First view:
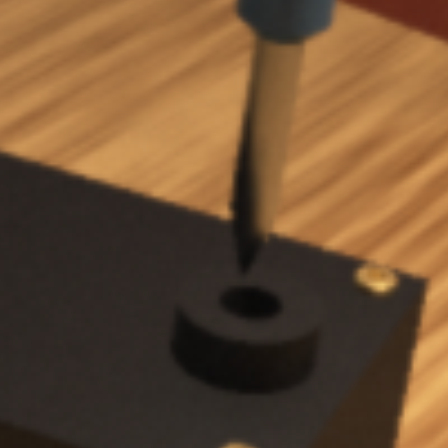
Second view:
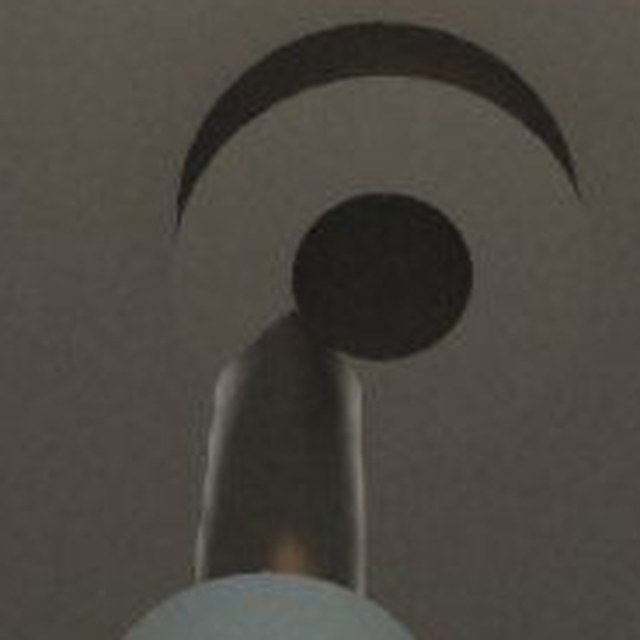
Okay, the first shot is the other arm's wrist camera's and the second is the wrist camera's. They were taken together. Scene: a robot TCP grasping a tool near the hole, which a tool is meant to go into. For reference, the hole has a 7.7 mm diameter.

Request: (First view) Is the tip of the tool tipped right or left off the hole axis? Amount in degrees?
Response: 0°
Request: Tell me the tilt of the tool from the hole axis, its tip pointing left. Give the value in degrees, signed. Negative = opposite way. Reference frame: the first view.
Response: 0
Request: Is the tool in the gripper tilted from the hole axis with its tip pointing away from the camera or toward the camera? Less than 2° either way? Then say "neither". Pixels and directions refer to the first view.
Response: neither
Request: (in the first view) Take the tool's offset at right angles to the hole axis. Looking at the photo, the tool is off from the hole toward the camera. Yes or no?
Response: No
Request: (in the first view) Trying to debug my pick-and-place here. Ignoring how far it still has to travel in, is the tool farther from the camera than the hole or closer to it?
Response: Farther
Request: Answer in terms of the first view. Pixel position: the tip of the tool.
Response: (243, 274)
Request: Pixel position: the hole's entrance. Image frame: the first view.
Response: (250, 302)
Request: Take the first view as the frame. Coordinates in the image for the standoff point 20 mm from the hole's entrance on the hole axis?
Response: (273, 153)
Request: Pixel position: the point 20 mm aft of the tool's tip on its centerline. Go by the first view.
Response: (267, 122)
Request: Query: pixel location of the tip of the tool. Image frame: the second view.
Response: (293, 319)
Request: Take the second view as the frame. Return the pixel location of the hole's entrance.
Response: (382, 278)
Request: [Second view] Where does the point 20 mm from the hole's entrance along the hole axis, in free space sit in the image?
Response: (399, 490)
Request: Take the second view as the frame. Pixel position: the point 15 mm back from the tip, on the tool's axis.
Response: (284, 475)
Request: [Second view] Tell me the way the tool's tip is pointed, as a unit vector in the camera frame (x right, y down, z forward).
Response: [0.04, -0.47, 0.88]
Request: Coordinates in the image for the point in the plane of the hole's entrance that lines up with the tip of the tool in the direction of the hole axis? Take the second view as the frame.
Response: (293, 305)
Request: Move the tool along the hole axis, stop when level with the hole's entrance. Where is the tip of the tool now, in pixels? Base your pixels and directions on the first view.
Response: (241, 285)
